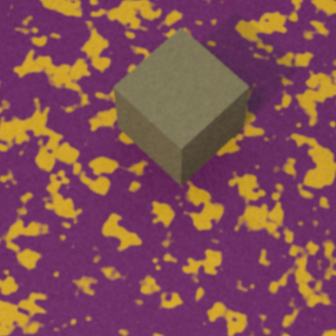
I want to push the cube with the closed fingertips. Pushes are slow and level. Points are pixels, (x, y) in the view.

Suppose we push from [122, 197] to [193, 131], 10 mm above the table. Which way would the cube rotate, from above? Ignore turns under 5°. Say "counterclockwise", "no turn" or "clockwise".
counterclockwise
